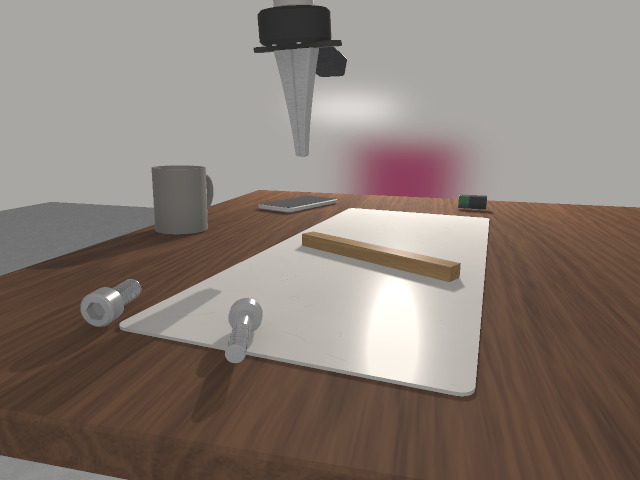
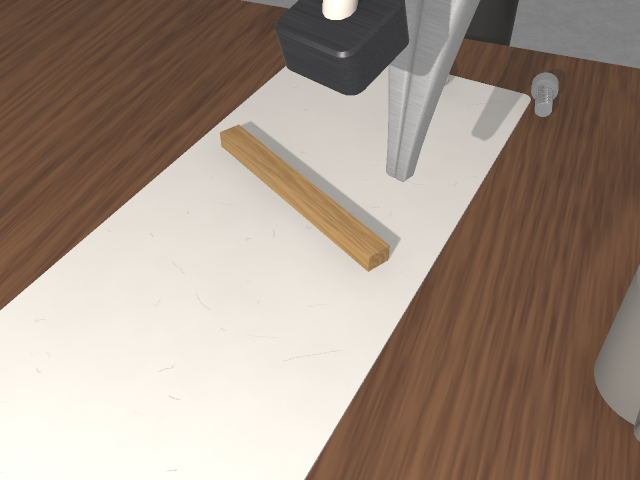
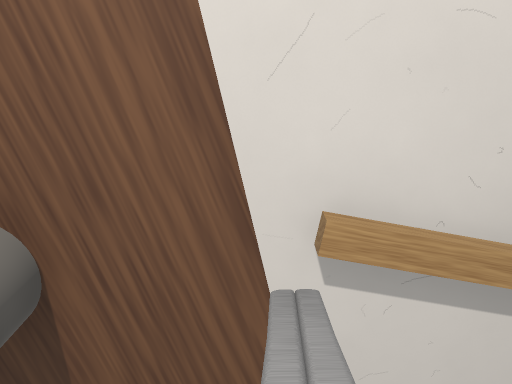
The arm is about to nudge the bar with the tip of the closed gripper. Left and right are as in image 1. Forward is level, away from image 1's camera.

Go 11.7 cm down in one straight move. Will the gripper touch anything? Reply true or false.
true
